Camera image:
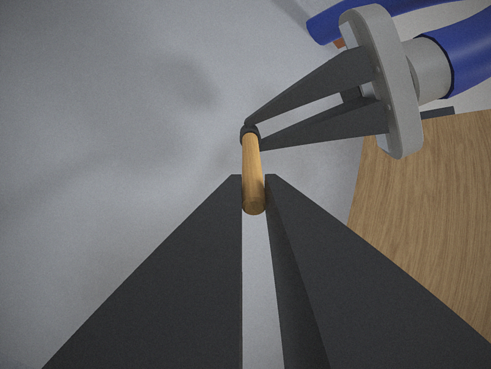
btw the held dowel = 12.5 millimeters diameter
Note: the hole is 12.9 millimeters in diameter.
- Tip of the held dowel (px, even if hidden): [249, 139]
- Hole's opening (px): [250, 139]
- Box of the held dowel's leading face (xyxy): [244, 133, 255, 144]
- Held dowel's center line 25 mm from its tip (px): [250, 153]
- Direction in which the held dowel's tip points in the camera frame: [-0.01, -0.57, 0.82]
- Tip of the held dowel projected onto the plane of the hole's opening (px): [249, 137]
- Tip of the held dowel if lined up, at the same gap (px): [250, 141]
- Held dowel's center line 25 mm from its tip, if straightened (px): [250, 146]
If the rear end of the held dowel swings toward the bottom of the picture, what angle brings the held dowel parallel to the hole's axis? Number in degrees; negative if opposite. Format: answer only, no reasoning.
-11.2
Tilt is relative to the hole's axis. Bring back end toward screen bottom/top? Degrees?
Toward screen top, 11.2°
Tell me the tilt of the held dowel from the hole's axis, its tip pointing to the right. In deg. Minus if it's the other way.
0.0
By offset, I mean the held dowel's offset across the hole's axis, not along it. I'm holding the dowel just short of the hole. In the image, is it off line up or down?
up
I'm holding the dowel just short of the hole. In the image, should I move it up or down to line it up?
down
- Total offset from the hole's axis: 2 mm
